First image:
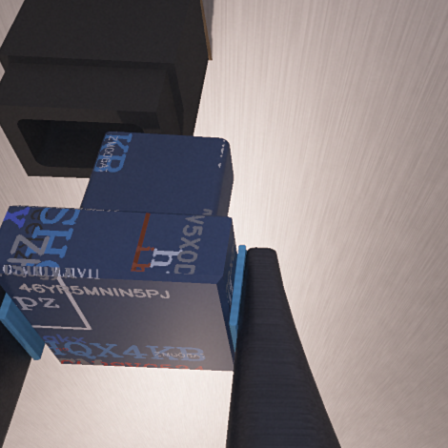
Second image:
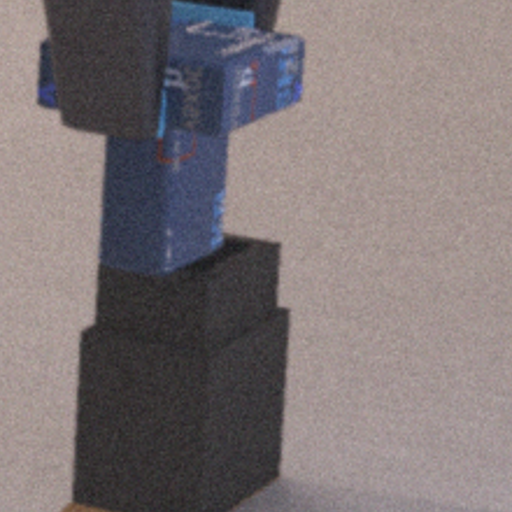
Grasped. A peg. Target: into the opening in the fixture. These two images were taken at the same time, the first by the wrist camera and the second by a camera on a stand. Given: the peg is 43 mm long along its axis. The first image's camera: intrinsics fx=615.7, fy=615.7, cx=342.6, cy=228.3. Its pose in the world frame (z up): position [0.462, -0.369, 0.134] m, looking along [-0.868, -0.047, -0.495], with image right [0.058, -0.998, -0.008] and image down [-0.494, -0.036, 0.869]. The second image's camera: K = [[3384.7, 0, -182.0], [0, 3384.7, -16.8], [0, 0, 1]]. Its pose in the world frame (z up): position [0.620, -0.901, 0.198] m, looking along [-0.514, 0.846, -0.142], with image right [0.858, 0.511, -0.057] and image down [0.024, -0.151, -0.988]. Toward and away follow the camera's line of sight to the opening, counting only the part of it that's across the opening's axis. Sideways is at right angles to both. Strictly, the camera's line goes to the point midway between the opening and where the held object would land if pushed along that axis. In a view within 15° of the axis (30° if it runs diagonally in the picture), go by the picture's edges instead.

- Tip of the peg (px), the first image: [172, 154]
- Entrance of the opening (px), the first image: [87, 146]
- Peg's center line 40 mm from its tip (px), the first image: [132, 316]
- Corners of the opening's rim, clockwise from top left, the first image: [13, 118], [141, 124], [155, 171], [38, 166]
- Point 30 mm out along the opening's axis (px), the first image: [51, 257]
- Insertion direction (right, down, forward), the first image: [0.00, -0.81, 0.58]
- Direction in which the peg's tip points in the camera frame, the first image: [0.02, -0.81, 0.59]
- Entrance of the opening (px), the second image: [190, 252]
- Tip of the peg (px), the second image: [160, 258]
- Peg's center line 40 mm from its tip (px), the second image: [173, 49]
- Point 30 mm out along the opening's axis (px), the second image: [199, 101]
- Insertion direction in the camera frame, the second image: [-0.03, 0.98, 0.19]
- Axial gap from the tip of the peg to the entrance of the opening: 4 mm
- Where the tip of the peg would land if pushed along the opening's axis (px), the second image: [159, 278]
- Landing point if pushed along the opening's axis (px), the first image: [175, 141]
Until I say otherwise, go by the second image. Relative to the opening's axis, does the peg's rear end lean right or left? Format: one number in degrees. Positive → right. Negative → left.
1
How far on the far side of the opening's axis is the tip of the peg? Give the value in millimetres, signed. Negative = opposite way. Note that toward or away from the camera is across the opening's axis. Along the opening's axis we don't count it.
-19
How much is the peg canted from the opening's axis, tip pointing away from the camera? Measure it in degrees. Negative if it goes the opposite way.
-1
